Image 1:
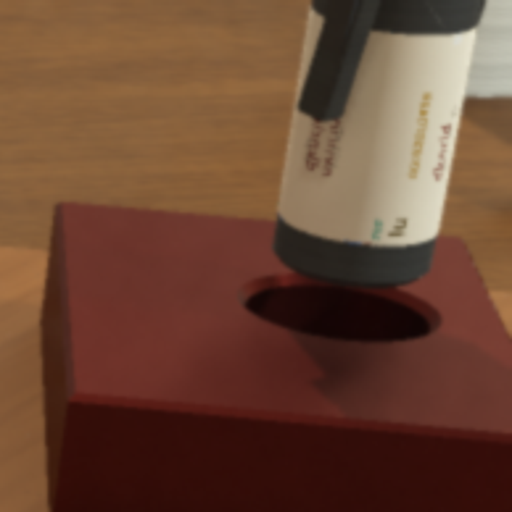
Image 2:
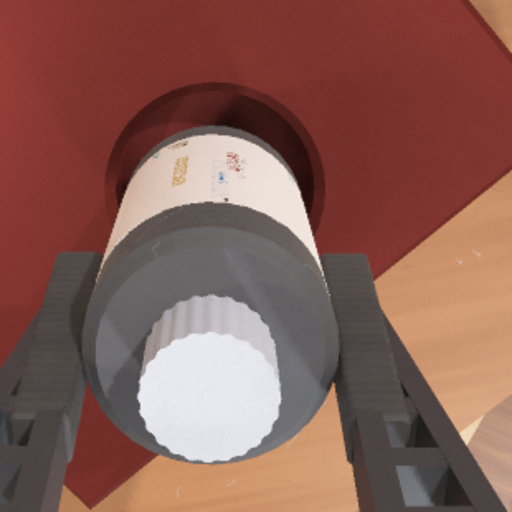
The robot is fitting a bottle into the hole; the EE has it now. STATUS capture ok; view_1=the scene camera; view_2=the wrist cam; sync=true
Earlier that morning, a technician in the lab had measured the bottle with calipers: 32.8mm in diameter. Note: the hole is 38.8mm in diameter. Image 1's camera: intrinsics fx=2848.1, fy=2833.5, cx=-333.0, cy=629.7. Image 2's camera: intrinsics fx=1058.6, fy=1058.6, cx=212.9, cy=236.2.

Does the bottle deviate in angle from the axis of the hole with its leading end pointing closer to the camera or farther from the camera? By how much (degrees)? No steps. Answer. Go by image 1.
0.0°

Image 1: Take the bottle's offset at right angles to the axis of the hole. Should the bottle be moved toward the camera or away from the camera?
away from the camera
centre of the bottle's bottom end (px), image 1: [349, 265]
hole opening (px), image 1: [339, 306]
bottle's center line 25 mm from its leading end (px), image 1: [369, 150]
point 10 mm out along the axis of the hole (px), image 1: [347, 261]
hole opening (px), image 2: [214, 192]
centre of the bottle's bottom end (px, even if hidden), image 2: [213, 210]
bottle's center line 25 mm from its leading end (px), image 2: [212, 252]
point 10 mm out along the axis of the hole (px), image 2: [214, 206]
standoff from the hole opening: 9.5 mm
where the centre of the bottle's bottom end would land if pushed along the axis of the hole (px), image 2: [213, 197]
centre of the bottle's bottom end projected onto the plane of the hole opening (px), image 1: [342, 308]

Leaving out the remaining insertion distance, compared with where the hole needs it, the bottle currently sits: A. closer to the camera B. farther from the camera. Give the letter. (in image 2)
B
